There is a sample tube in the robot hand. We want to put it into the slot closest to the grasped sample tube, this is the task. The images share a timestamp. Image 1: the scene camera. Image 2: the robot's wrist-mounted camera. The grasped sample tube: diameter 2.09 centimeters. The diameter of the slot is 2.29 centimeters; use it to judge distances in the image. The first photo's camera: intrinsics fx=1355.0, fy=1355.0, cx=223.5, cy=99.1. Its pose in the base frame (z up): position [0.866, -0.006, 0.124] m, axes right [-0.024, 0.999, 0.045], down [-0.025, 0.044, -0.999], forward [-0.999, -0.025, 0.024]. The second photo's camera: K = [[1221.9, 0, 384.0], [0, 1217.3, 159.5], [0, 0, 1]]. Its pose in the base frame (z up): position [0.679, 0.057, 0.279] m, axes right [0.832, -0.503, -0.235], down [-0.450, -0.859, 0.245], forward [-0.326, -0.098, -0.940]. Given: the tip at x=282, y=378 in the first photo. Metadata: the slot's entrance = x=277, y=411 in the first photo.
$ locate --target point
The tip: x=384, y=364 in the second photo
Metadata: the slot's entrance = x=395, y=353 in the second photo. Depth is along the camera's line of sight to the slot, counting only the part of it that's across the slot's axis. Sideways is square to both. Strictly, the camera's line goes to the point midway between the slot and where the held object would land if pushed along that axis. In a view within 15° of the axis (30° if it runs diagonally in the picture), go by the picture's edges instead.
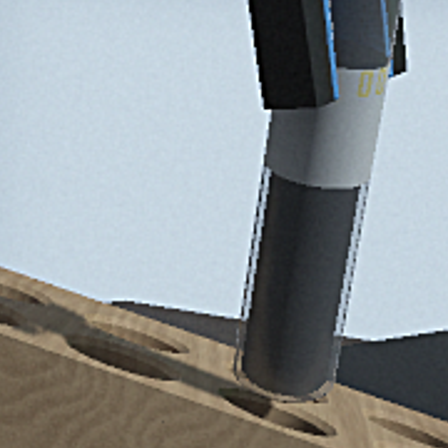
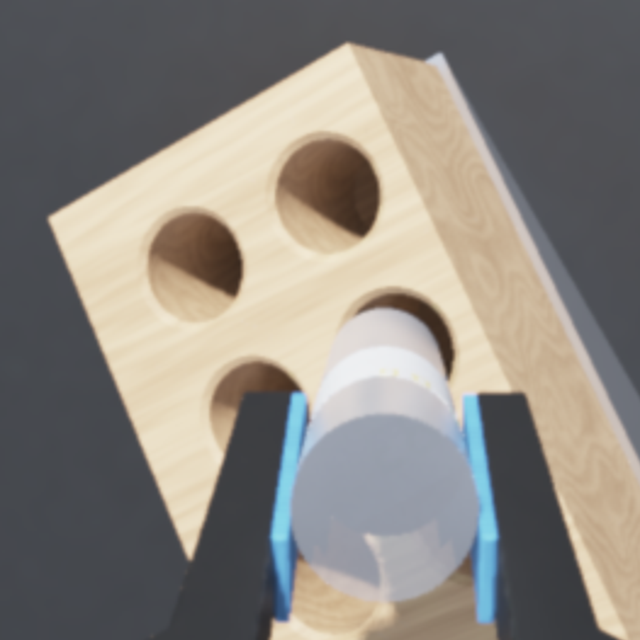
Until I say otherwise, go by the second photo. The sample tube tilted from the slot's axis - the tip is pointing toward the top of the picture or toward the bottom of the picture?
Up
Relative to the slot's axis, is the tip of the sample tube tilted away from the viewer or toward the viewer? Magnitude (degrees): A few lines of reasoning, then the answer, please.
Tip at x=384, y=364
50 mm back along its center line: x=384, y=422
If it were straight, that would be at x=260, y=414
The difference has a component of 102.4 px toward the viewer
At about 6.13 px/mm, that's 102.4 / 6.13 = 16.7 mm
Its back end leans asin(16.7 / 50) = 20° that way, so its tip points away from the viewer
=> Away, 20 degrees
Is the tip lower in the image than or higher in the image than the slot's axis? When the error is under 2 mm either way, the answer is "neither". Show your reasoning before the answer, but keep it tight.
Tip at x=384, y=364, slot at x=395, y=353
Gap along the axis ≈ 6.6 mm
Pushed straight in, it lands at x=397, y=358
Its miss has a component of 6.0 px toward the bottom of the picture
Scale that way ≈ 5.28 px/mm
Offset = 6.0 / 5.28 = 1.1 mm
=> neither
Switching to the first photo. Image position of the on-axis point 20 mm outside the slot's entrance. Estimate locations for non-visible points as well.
x=309, y=318
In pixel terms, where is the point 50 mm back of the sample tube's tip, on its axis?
x=319, y=150
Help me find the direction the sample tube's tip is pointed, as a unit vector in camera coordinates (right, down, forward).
[-0.13, 0.94, 0.30]
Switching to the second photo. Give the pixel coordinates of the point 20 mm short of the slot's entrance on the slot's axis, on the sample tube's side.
x=354, y=369
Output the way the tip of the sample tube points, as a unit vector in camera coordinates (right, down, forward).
[0.00, 0.00, 1.00]
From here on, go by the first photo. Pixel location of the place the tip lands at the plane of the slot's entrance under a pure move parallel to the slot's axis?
x=272, y=409
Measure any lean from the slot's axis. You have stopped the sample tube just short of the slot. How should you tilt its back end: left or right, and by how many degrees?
Right, 8°
